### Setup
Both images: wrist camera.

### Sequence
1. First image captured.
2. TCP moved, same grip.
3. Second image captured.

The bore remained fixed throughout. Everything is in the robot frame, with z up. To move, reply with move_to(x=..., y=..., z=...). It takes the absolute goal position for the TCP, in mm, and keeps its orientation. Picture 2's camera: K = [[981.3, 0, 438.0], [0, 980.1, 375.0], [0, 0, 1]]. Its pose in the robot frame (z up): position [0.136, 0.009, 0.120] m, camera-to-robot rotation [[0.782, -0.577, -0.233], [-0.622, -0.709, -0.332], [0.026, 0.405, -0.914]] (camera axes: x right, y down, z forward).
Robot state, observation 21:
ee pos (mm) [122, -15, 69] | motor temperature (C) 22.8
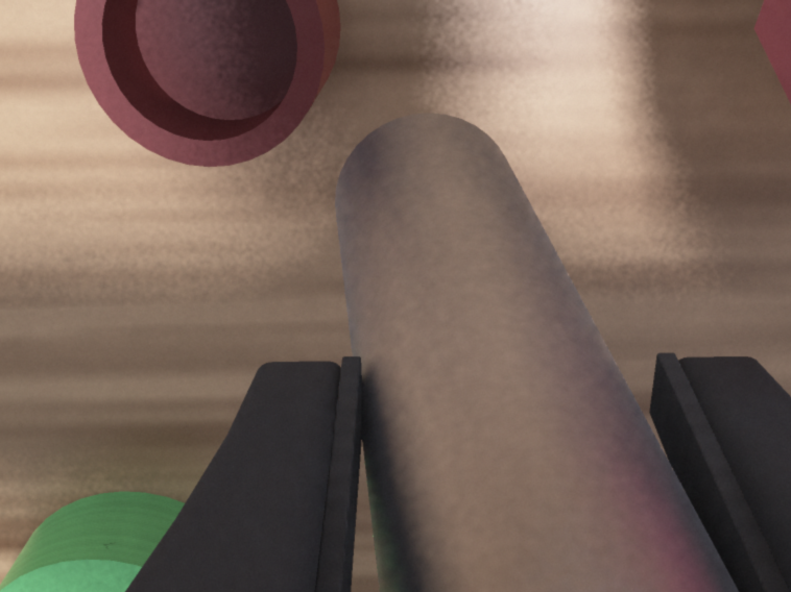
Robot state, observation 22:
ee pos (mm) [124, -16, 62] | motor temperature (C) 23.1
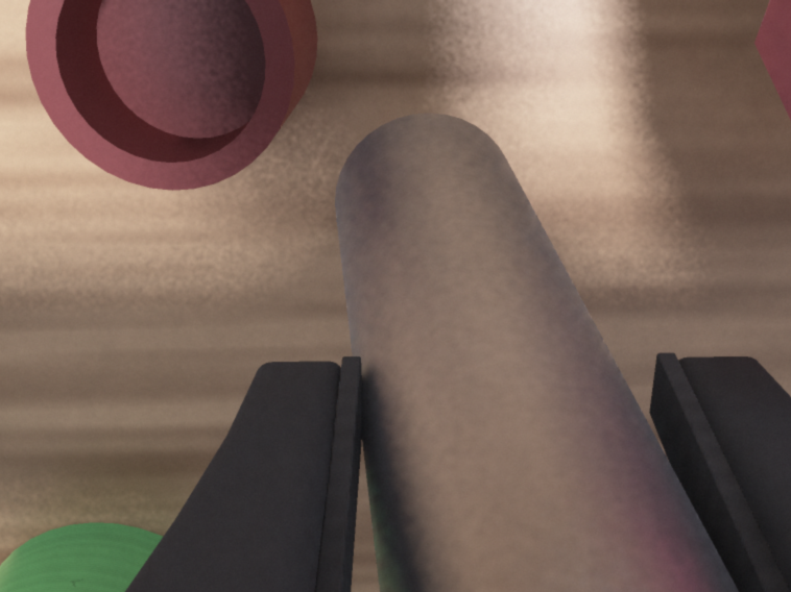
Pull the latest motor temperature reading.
23.1 C
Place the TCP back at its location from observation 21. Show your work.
Now at [124, -16, 62]
Move by [-2, 1, 7]
x: 124 - 2 = 122
y: -16 + 1 = -15
z: 62 + 7 = 69
Answer: move_to(x=122, y=-15, z=69)
